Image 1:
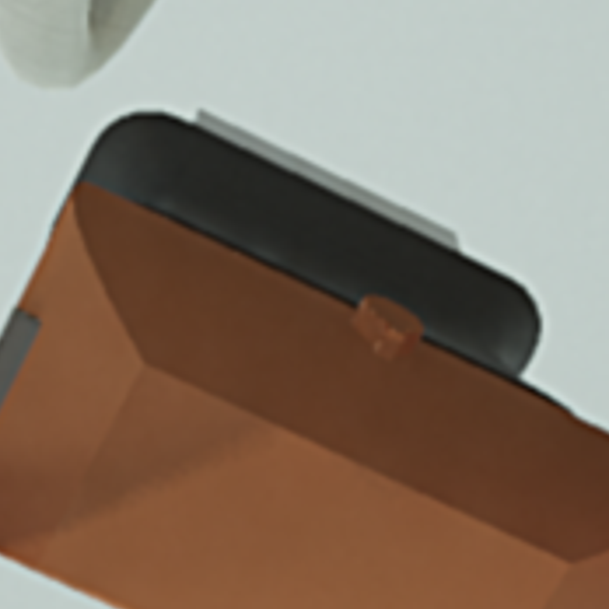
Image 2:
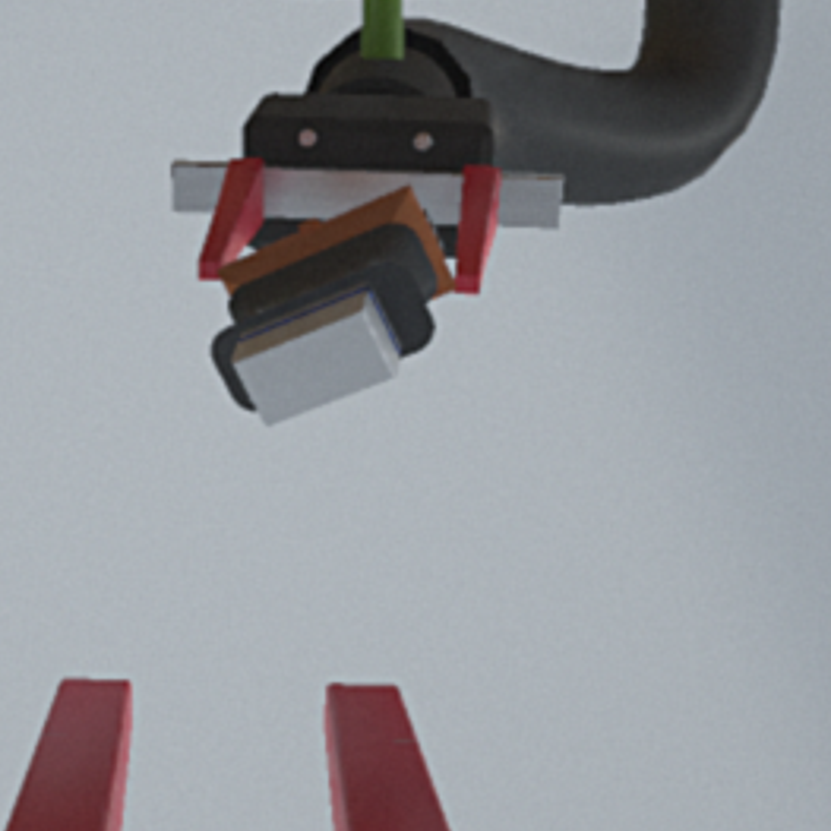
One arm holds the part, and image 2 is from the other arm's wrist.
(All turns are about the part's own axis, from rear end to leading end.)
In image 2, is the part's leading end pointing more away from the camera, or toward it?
toward
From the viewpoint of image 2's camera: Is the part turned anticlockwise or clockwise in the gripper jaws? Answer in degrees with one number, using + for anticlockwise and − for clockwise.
27
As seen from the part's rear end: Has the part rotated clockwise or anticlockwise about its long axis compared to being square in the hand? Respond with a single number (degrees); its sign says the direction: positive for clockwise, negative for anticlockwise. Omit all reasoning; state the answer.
27
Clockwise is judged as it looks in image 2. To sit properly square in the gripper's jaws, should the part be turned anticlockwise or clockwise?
clockwise
